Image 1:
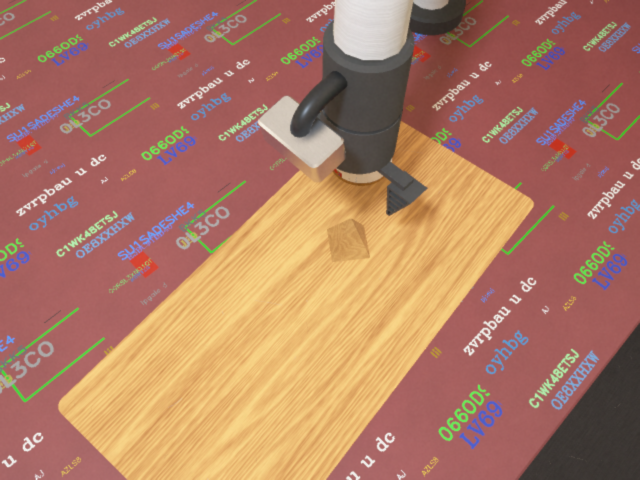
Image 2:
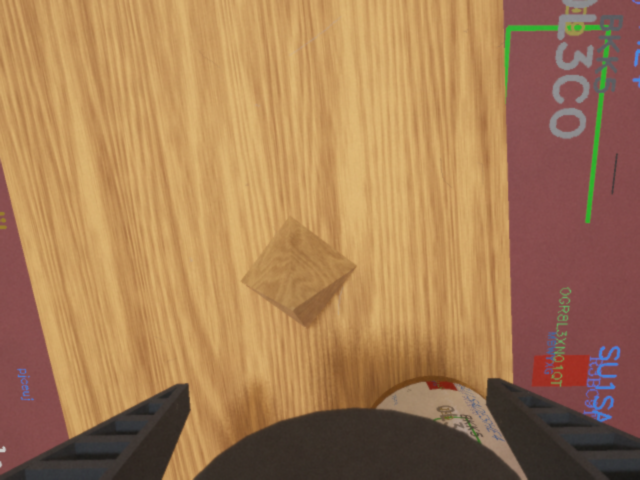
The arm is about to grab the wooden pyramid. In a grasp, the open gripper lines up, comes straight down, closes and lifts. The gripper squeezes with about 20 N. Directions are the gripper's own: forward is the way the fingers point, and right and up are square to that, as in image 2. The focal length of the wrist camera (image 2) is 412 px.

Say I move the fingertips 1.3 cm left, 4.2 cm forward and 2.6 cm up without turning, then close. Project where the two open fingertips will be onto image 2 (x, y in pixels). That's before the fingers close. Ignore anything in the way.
[183, 270] and [409, 266]

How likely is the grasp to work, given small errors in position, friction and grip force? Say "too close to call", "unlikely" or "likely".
unlikely

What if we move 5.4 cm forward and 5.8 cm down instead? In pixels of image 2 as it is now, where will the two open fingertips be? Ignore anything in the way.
[237, 449] and [429, 445]

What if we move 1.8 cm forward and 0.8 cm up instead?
[205, 343] and [465, 339]

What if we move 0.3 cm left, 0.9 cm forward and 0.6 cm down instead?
[191, 397] and [465, 392]
